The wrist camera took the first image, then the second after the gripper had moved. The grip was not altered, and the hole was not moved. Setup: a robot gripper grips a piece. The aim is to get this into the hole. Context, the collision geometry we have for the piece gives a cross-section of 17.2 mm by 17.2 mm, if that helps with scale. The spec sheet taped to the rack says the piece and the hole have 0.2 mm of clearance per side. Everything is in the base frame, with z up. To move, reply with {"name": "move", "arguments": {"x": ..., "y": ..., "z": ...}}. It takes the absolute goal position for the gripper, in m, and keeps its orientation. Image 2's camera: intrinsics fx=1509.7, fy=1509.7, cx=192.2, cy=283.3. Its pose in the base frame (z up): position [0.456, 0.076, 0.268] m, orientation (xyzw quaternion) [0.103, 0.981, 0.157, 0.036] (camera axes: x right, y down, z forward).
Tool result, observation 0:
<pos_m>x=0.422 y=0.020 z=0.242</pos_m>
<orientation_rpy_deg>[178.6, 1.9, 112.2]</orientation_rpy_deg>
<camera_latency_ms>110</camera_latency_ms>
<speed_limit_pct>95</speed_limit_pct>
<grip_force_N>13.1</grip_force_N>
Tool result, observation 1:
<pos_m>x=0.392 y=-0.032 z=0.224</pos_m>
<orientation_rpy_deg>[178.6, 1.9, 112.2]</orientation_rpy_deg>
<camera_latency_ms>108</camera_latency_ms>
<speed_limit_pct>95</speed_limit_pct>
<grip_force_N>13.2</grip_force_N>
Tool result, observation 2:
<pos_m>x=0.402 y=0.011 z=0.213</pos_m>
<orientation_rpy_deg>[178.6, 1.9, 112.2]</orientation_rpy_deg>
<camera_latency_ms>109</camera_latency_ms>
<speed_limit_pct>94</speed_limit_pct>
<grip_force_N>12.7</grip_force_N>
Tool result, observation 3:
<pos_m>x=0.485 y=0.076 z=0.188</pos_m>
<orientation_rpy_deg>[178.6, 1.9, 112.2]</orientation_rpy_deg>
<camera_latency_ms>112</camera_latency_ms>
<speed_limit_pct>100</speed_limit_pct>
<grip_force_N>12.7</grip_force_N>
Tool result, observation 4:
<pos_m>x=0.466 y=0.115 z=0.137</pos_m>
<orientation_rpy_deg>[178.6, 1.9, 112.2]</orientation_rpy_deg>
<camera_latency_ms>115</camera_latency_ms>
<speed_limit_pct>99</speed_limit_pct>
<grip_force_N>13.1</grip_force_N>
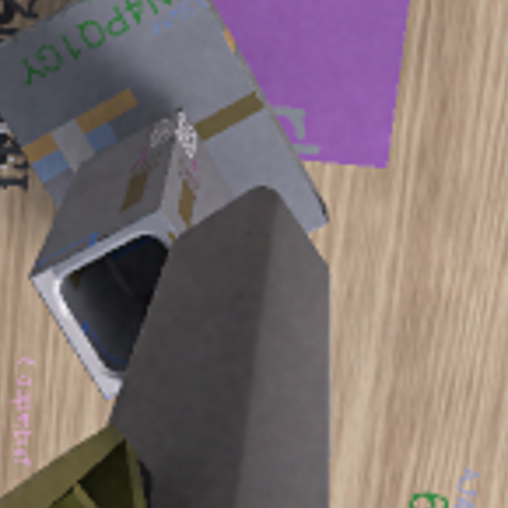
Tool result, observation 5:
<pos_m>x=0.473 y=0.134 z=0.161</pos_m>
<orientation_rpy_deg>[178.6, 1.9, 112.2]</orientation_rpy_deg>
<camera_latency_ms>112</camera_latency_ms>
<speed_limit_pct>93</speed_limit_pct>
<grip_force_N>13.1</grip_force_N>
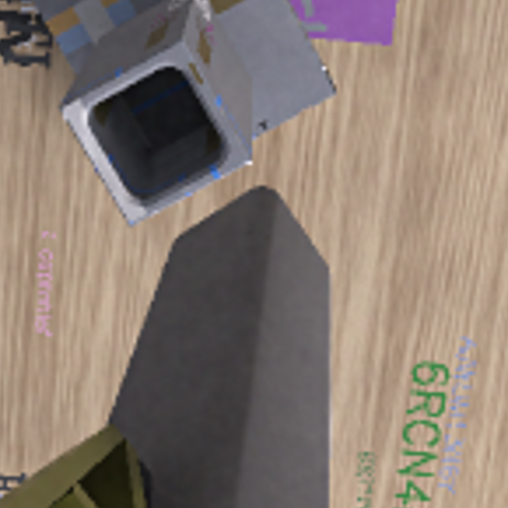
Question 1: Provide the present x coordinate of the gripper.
0.473 m
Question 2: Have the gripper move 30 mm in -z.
{"name": "move", "arguments": {"x": 0.473, "y": 0.134, "z": 0.131}}
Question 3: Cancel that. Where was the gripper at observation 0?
x=0.422 y=0.020 z=0.242
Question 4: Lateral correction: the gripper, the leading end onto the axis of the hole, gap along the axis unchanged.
{"name": "move", "arguments": {"x": 0.486, "y": 0.122, "z": 0.161}}
